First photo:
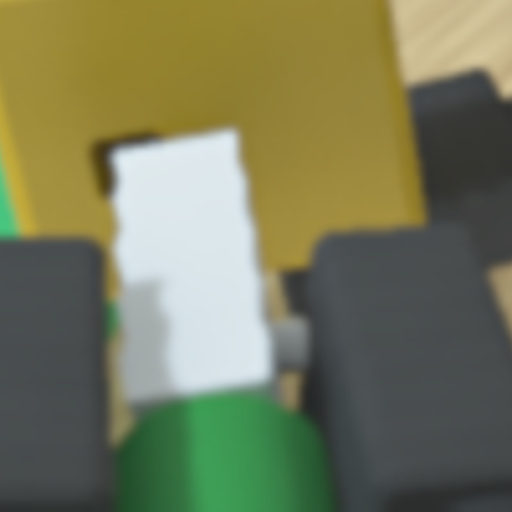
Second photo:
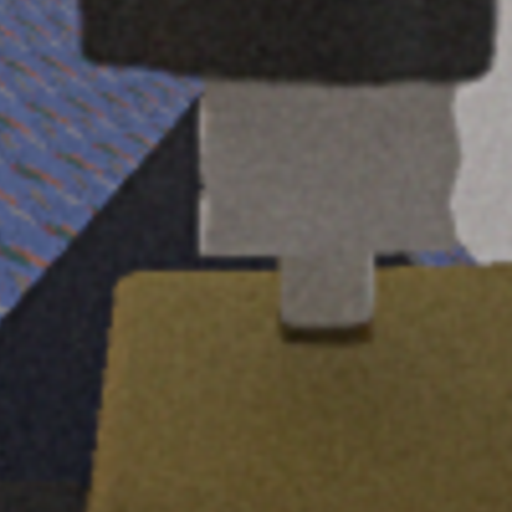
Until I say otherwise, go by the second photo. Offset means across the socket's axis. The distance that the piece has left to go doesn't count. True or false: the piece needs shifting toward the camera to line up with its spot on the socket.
False

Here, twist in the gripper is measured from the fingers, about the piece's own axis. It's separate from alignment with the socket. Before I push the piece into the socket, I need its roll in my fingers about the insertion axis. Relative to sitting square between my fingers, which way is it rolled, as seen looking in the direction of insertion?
Counterclockwise

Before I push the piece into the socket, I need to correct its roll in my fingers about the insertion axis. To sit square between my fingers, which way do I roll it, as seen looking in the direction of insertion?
Clockwise
